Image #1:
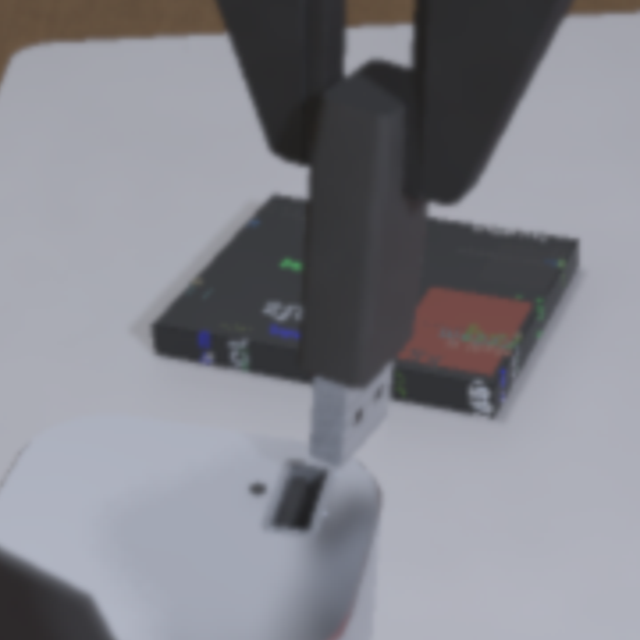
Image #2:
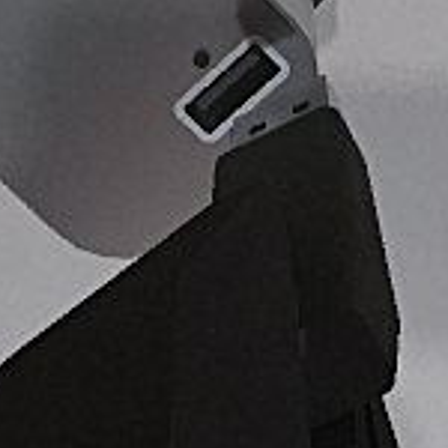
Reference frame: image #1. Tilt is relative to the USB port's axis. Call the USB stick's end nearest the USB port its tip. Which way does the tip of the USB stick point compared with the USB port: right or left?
Left

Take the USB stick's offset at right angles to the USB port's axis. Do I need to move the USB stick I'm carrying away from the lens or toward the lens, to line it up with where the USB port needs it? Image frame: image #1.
I need to move it toward the lens.

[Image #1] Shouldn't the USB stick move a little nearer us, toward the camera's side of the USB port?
Yes

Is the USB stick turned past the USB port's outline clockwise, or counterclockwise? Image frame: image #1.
clockwise

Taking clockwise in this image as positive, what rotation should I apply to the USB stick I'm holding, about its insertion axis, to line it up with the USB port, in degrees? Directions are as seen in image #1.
-17°

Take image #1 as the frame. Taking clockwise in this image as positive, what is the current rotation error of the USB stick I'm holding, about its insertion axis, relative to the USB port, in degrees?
+17°

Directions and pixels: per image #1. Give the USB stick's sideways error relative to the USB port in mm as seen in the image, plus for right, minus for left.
+5.4 mm

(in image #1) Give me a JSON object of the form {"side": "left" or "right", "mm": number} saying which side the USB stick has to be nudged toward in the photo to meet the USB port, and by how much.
{"side": "left", "mm": 5.4}
